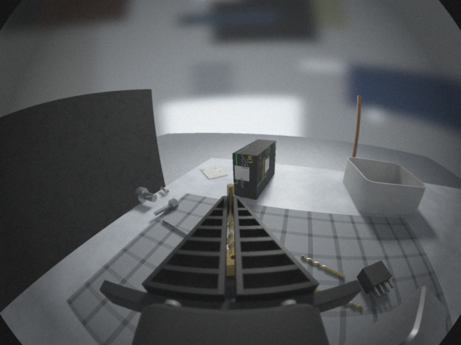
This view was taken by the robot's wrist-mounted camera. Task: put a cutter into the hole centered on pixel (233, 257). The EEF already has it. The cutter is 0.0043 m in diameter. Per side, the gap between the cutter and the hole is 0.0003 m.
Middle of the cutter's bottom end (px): [230, 252]
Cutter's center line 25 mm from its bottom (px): [230, 230]
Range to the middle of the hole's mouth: 15.4 cm
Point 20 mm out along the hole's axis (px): [232, 242]
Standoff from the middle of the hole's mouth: 13 mm
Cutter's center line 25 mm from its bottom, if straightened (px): [228, 230]
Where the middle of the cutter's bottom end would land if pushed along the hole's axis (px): [231, 261]

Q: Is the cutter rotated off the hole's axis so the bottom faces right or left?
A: Left

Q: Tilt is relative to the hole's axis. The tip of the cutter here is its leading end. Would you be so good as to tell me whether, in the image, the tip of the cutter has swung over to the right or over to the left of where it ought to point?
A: It has swung 3° over to the left.

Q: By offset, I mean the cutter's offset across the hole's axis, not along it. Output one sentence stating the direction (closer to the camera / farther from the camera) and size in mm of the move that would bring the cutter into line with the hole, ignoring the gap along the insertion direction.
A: Move it 5 mm farther from the camera.

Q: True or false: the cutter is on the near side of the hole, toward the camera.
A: True

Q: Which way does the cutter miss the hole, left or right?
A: left

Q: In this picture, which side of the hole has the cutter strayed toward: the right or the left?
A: It has strayed toward the left.
